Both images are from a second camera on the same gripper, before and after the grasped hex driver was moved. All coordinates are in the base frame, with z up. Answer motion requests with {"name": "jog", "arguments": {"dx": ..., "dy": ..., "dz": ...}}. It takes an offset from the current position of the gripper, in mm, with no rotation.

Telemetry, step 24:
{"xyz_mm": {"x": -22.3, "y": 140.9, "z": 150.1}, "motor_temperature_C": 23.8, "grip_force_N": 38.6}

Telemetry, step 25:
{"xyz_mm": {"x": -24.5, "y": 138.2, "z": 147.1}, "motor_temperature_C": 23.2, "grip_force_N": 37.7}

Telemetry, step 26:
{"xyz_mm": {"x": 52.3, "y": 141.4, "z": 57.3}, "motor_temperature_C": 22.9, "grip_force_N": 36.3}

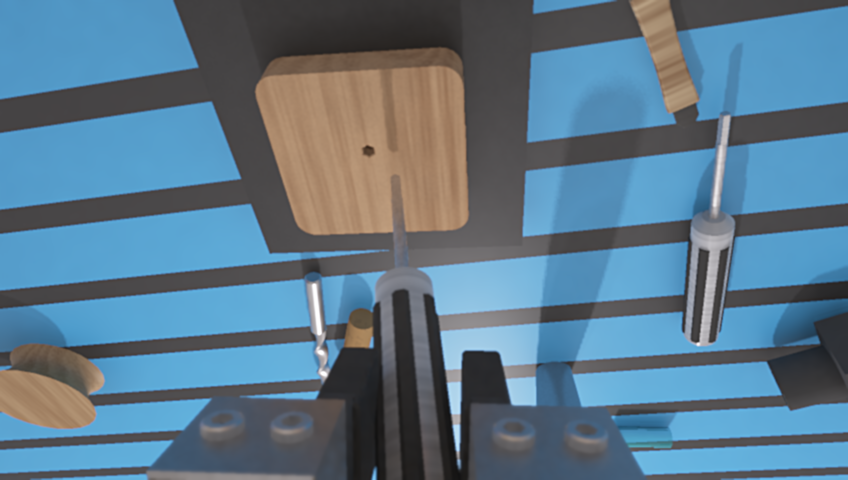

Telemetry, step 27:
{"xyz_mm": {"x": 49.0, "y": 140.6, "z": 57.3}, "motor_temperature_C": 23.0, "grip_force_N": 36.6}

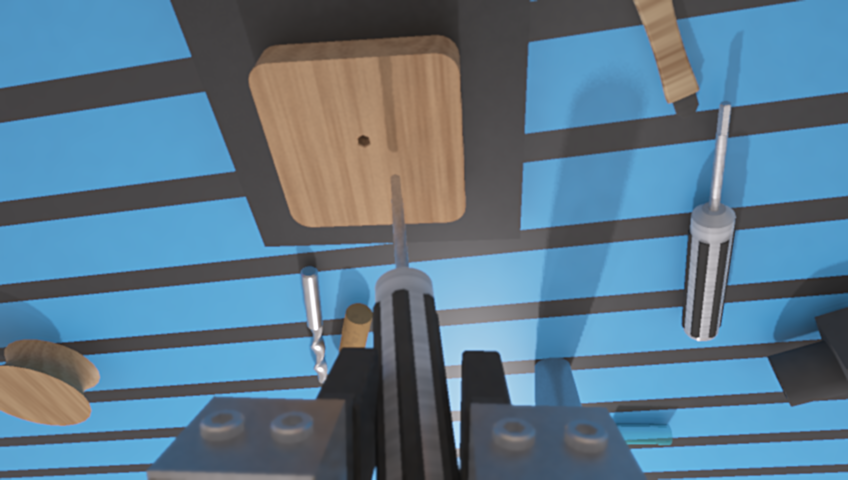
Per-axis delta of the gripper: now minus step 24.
{"x": 71.3, "y": -0.3, "z": -92.8}

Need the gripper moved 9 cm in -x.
{"name": "jog", "arguments": {"dx": -90.0, "dy": 0.0, "dz": 0.0}}

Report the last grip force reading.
36.6 N
